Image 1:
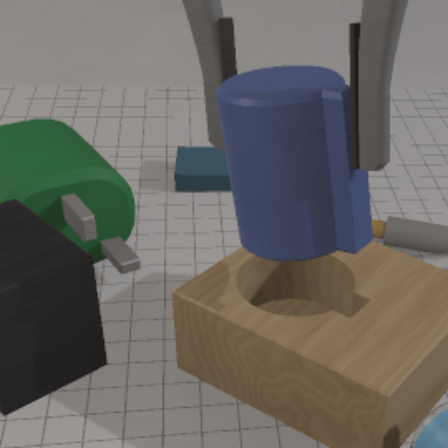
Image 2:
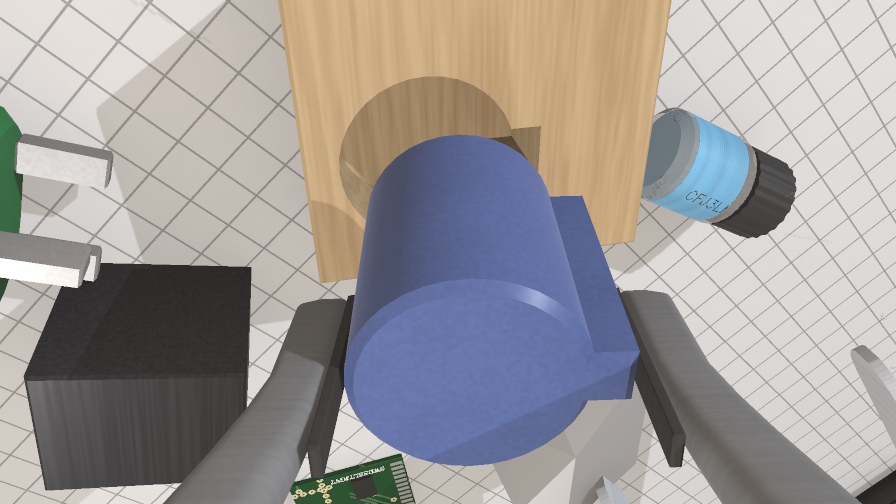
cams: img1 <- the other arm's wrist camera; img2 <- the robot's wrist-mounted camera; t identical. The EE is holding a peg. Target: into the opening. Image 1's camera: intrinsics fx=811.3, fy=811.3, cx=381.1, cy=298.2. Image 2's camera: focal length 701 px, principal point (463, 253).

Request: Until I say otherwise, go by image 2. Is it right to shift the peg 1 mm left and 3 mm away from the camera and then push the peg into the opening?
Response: Not yet. That move goes the wrong way. Swing the peg's back end 10 degrees right and 4 degrees away from the camera, pivoting on its leading end. Shift the peg 1 mm left and 3 mm toward the camera. Then slide it straight in.
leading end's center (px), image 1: (299, 236)
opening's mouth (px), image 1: (295, 280)
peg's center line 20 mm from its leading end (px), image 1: (290, 162)
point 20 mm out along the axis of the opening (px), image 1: (298, 216)
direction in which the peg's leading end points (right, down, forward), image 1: [0.06, 0.86, 0.51]
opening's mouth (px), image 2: (429, 162)
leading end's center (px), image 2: (459, 215)
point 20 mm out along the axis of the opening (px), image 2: (451, 217)
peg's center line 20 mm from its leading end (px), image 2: (464, 287)
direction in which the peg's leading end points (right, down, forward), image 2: [-0.04, -0.55, 0.83]
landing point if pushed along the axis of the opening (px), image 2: (440, 172)
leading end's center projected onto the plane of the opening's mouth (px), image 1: (297, 286)
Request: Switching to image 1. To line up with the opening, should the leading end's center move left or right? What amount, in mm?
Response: 0 mm
